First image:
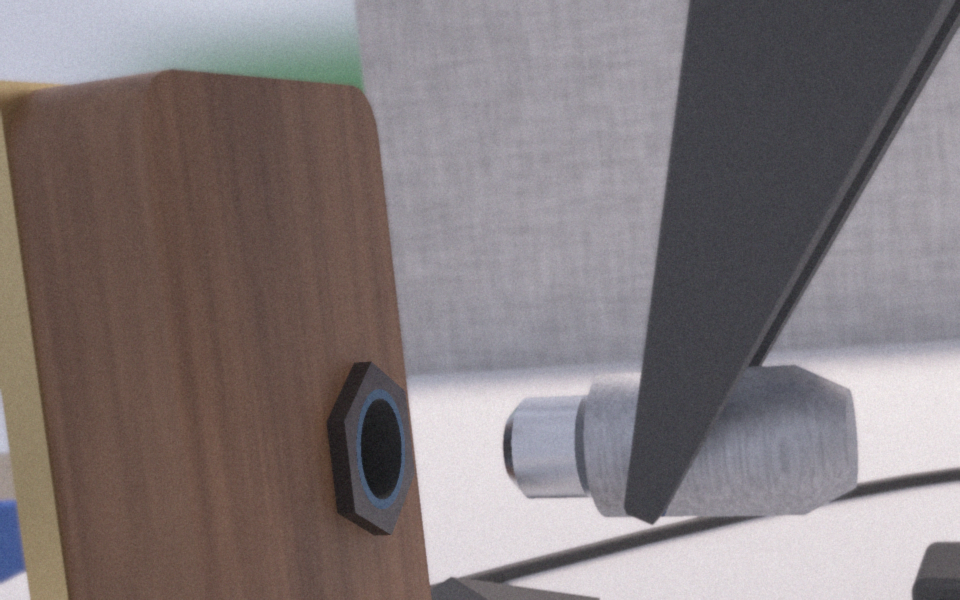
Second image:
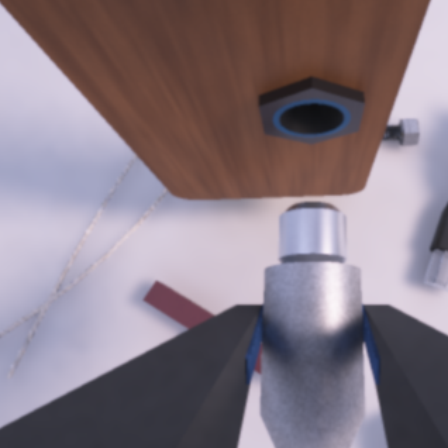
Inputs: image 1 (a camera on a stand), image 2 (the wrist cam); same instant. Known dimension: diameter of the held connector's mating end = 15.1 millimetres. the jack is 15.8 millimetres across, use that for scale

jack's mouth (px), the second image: (311, 119)
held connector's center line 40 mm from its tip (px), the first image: (785, 440)
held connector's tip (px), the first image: (515, 448)
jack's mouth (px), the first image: (381, 448)
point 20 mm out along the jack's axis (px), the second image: (315, 199)
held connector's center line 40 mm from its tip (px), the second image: (312, 401)
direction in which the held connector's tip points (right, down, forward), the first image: [-0.93, 0.07, 0.37]
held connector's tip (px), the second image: (312, 208)
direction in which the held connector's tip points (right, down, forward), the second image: [0.00, -0.95, 0.31]
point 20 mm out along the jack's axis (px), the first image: (503, 443)
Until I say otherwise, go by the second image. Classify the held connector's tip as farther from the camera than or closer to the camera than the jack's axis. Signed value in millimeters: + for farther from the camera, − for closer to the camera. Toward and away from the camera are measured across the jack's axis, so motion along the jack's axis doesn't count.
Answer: +0.6
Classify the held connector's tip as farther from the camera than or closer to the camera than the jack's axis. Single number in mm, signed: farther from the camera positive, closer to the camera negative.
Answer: +0.6
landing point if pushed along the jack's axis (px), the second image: (309, 121)
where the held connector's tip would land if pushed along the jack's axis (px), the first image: (380, 453)
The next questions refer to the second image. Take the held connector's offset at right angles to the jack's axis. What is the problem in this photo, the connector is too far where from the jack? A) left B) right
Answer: A
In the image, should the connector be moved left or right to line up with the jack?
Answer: Right
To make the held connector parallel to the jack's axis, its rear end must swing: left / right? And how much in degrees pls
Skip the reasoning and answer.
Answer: right, 2°
